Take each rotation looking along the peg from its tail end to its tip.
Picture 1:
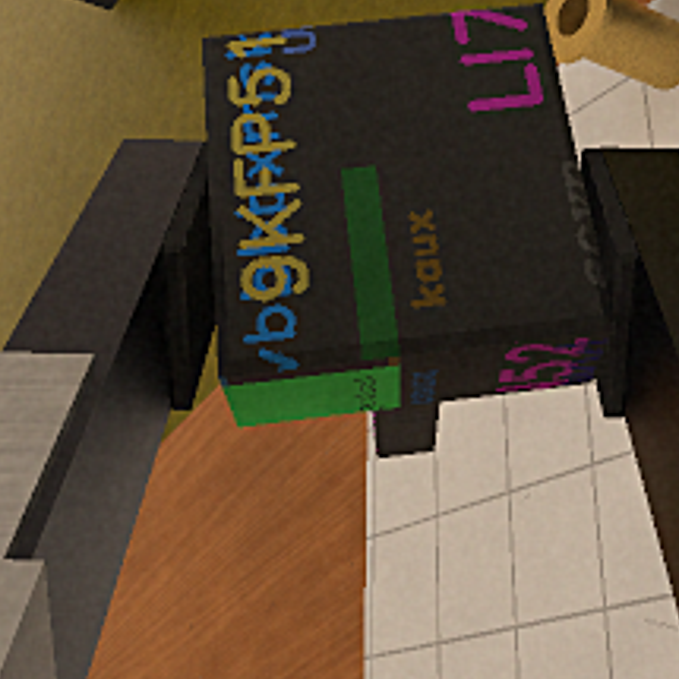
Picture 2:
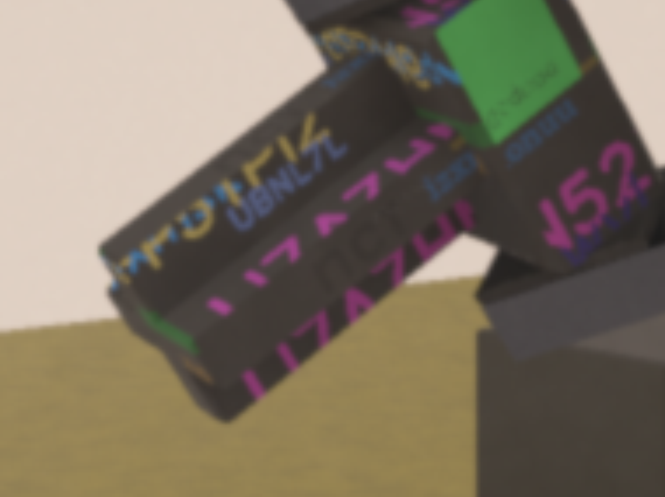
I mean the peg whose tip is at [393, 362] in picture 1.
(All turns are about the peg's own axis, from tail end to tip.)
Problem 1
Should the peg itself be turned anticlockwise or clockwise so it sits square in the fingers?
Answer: Clockwise
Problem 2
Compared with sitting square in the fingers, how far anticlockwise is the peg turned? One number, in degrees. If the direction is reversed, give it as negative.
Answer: +8
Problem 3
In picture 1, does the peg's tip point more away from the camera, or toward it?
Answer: Away
